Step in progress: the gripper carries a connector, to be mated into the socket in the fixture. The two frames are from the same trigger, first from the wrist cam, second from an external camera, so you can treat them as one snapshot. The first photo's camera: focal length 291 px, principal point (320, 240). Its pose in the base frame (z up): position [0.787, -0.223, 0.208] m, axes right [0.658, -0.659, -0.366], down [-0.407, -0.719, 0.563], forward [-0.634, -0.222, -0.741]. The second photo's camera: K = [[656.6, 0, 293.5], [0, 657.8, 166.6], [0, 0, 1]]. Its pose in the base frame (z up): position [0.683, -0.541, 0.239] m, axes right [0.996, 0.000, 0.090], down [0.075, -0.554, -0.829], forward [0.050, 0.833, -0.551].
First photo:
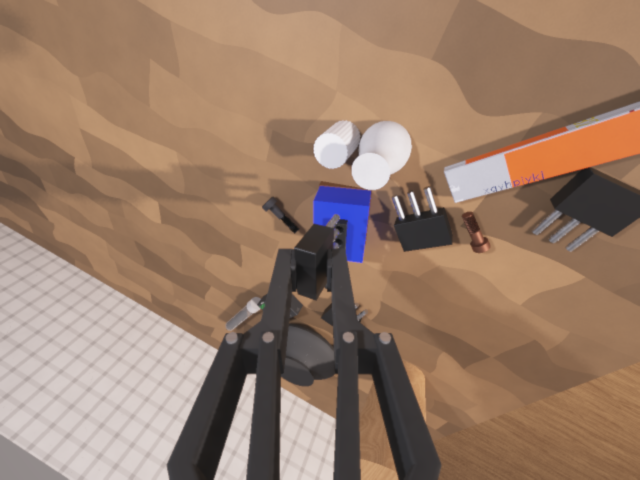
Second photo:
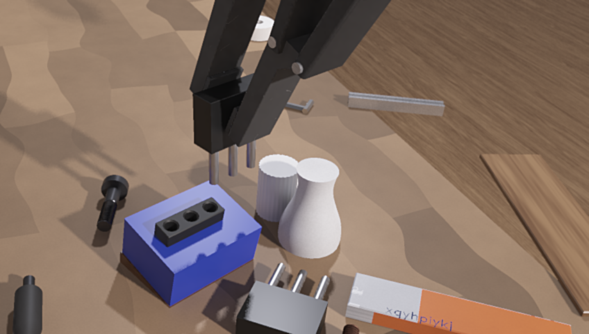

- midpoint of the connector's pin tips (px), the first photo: (336, 231)
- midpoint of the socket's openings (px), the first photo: (338, 242)
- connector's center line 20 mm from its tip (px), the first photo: (324, 248)
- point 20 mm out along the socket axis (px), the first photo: (334, 259)
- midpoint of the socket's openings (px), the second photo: (191, 216)
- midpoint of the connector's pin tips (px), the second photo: (232, 174)
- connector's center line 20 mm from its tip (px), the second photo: (232, 139)
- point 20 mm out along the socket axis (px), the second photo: (195, 186)
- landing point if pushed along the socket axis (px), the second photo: (227, 199)
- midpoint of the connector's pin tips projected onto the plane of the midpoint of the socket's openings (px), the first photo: (339, 217)

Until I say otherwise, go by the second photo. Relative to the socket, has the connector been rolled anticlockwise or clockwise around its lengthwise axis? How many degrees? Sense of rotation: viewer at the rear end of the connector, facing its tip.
0°

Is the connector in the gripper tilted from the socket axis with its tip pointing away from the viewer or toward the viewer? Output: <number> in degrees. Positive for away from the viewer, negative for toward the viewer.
-9

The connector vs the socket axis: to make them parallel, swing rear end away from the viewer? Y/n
no

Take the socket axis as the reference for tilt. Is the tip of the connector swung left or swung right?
It's swung right.

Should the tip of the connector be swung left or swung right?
It should be swung left.

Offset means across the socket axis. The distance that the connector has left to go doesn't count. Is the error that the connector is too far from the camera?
Yes

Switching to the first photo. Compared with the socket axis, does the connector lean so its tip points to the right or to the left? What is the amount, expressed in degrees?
12° right

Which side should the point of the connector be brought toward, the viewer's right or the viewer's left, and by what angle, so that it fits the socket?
The viewer's left, 12°
